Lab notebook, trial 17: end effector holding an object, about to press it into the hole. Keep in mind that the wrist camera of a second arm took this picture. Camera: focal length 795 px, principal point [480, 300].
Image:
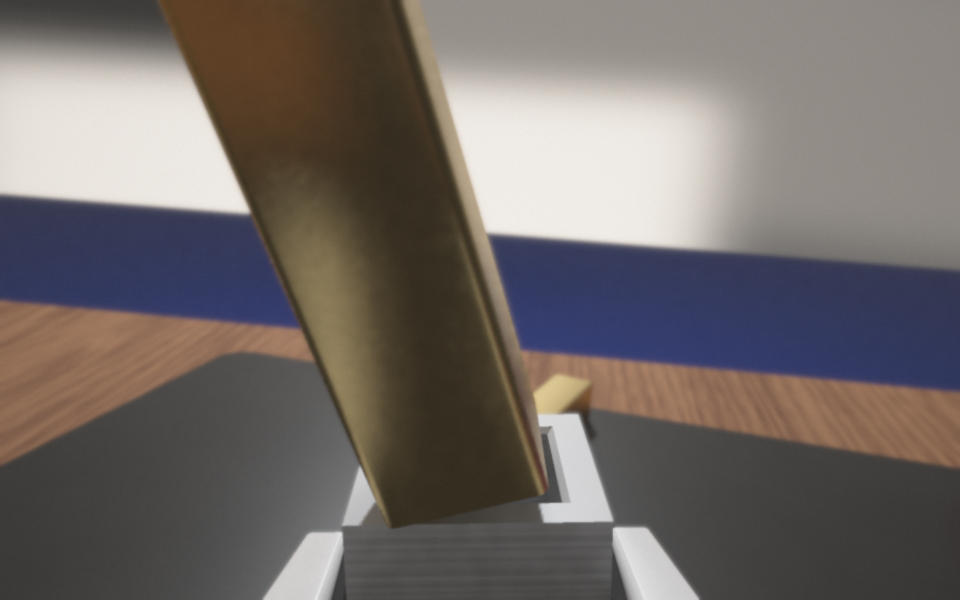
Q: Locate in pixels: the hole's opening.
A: [476, 461]
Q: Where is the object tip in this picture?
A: [465, 457]
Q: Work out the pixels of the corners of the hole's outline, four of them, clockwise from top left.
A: [405, 430], [547, 428], [563, 499], [391, 502]
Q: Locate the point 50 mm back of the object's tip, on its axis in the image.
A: [328, 73]
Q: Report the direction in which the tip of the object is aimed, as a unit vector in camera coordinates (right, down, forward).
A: [0.26, 0.85, 0.45]
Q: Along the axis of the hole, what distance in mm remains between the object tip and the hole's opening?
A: 4.6 mm
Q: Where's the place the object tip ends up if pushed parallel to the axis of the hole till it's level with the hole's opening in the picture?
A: [465, 490]
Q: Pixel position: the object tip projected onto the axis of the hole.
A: [476, 431]
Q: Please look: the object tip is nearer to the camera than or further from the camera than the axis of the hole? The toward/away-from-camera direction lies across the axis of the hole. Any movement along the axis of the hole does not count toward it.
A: Nearer
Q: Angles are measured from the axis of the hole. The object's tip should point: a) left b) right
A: a
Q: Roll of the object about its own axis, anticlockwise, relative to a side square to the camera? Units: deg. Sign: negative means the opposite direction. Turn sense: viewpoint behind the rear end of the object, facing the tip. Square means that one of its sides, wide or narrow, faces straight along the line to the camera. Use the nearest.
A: -12
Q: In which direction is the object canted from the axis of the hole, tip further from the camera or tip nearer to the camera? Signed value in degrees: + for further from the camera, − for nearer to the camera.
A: 13
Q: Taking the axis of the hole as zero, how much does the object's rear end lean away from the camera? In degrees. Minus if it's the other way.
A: -13
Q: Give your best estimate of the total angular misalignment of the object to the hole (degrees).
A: 19°
